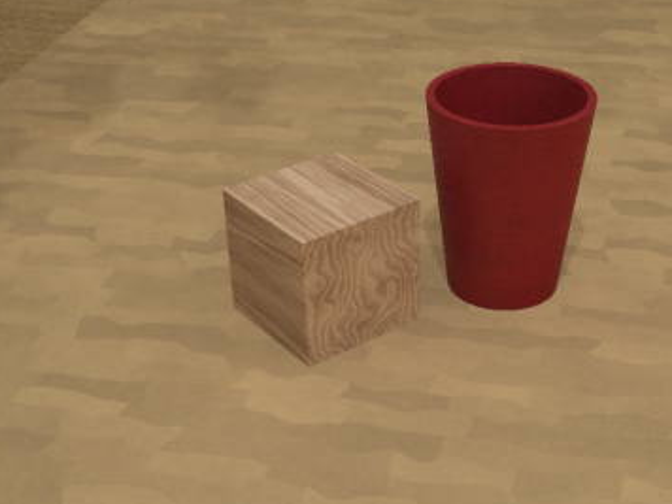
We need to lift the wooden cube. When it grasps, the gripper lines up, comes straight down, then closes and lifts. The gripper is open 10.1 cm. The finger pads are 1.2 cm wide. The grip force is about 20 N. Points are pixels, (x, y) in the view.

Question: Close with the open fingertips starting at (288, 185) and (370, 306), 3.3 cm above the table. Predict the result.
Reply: It's held firmly, and lifts cleanly.
